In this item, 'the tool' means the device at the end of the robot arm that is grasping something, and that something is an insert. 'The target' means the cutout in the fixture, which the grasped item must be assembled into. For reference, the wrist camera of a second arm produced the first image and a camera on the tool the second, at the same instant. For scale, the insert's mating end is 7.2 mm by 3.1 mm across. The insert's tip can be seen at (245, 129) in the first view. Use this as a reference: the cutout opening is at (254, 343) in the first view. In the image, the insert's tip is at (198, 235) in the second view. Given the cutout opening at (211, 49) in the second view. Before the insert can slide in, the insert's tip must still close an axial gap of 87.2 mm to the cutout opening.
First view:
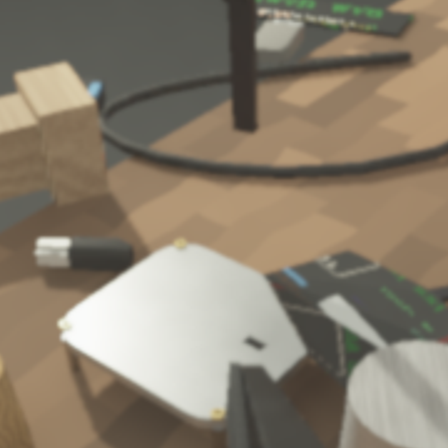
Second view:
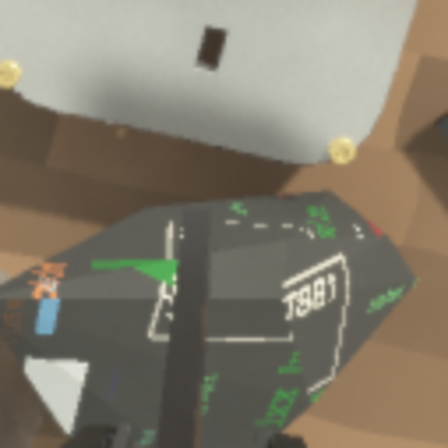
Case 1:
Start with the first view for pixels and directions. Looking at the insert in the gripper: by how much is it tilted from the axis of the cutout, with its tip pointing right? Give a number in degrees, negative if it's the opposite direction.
0

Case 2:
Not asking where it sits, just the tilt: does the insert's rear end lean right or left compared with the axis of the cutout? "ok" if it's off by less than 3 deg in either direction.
ok

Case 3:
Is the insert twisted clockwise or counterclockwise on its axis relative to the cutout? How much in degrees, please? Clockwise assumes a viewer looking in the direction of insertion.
14 deg counterclockwise

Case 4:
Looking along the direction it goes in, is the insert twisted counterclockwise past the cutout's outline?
Yes.

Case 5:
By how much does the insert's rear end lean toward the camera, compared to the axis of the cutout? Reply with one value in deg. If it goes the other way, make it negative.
1
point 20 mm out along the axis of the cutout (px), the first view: (253, 301)
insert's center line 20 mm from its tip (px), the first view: (243, 68)
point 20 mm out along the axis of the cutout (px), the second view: (208, 80)
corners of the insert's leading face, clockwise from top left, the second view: (184, 207), (211, 207), (211, 263), (185, 263)
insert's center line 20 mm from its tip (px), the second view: (190, 316)
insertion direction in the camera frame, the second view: [-0.10, -0.53, 0.84]
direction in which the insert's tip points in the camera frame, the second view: [-0.09, -0.54, 0.84]
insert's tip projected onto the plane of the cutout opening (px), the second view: (212, 45)
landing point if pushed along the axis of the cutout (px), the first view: (253, 342)
